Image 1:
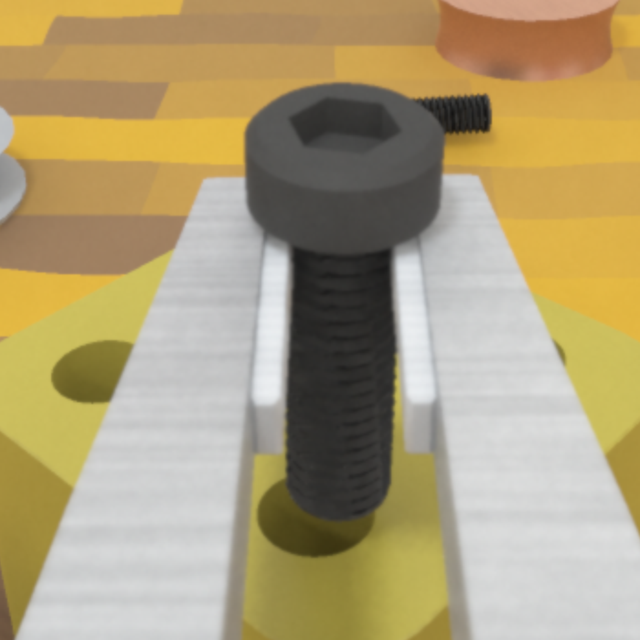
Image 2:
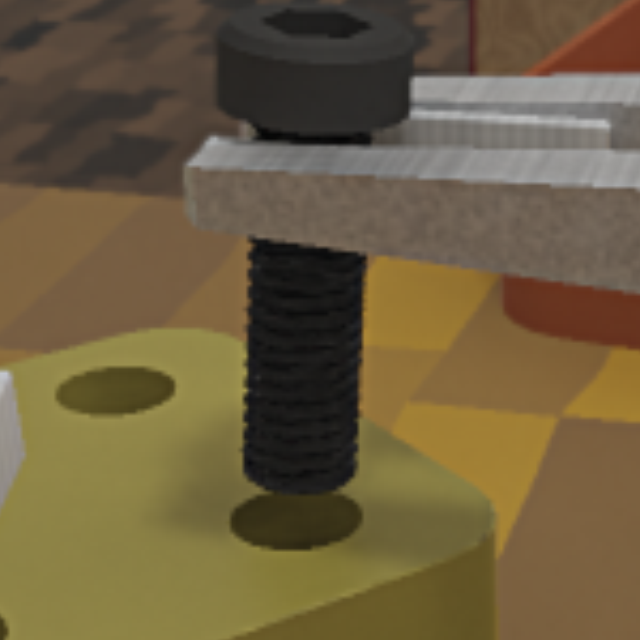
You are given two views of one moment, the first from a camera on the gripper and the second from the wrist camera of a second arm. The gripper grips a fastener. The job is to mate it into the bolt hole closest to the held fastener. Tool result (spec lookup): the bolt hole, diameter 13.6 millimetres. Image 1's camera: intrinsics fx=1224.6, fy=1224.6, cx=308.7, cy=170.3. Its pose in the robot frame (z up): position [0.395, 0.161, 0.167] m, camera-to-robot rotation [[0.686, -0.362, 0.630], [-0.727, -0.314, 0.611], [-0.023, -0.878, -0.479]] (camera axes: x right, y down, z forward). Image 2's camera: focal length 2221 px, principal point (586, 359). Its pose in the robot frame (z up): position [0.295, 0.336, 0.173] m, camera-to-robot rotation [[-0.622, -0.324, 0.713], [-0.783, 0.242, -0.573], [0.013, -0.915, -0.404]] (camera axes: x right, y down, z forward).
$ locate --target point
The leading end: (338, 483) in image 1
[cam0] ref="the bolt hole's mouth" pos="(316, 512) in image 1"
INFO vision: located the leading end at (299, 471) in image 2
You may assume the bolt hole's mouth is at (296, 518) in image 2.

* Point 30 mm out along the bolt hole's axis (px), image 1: (309, 294)
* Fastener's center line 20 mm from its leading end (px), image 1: (340, 347)
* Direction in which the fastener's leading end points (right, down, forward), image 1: [0.00, 0.84, 0.54]
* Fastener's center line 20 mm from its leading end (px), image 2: (306, 289)
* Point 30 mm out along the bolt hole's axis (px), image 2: (284, 242)
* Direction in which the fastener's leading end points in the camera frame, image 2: [-0.09, 0.92, 0.39]
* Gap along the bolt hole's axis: 4.0 mm
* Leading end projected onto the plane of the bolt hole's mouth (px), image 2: (300, 506)
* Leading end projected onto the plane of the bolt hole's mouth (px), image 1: (338, 510)
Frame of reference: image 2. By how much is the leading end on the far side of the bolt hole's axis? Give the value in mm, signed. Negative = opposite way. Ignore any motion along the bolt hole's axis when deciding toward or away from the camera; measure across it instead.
2.6
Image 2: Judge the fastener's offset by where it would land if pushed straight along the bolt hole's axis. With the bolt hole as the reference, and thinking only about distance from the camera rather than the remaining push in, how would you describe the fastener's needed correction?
Closer to the camera
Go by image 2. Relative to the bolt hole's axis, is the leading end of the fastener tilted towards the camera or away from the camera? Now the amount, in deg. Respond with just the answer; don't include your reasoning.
0.1 deg towards
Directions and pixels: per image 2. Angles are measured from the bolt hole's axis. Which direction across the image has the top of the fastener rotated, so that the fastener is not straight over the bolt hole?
Right
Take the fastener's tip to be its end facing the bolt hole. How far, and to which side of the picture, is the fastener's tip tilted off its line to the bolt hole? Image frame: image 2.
4.2° to the left
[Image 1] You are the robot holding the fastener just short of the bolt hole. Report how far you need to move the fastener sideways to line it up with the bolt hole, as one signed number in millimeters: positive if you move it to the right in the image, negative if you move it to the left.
-2.6 mm
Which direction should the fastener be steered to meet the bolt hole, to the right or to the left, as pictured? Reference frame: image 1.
It should be steered to the left.
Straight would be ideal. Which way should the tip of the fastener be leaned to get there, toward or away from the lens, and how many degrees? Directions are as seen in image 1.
Toward the lens, 4.0°
